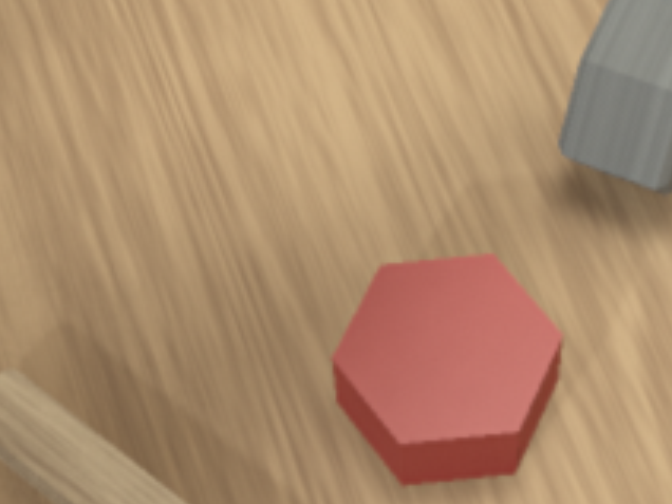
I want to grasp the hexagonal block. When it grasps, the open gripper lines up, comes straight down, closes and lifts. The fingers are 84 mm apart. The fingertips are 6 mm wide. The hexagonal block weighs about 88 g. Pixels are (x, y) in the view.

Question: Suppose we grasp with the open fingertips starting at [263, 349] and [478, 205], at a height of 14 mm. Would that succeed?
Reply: No.
